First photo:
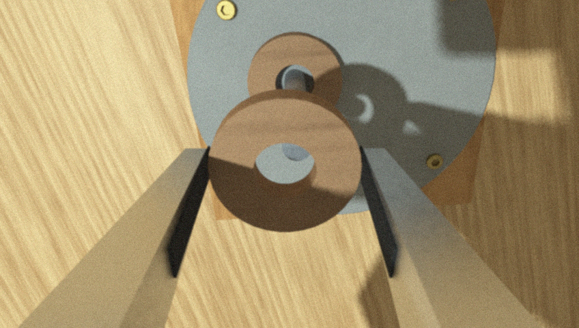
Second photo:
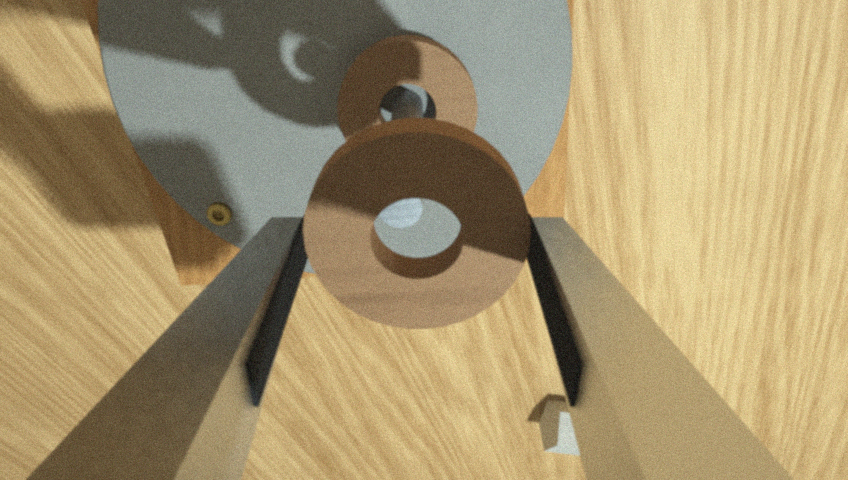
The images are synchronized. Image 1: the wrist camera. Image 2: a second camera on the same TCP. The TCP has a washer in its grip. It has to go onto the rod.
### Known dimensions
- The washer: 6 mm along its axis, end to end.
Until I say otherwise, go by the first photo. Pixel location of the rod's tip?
(297, 147)

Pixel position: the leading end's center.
(284, 158)

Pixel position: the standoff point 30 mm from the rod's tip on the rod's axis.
(299, 220)

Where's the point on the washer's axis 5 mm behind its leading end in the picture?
(284, 168)

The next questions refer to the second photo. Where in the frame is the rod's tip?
(400, 208)

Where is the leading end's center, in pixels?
(417, 220)

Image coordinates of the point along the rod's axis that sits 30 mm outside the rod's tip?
(391, 316)

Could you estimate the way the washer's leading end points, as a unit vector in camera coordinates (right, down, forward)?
[0.01, -0.51, 0.86]

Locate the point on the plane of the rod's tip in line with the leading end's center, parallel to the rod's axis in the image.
(417, 206)

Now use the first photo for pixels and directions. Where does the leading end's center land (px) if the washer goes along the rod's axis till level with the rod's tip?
(285, 149)

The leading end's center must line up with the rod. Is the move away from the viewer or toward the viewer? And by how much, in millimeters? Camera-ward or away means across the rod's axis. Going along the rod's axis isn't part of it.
0.3 mm toward

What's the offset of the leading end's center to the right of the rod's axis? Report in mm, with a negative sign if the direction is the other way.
-3.0

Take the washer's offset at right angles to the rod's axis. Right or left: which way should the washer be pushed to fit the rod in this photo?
It should be pushed to the right.

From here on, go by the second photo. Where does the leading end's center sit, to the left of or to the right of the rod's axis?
Right

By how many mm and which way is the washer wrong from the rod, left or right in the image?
3.0 mm right
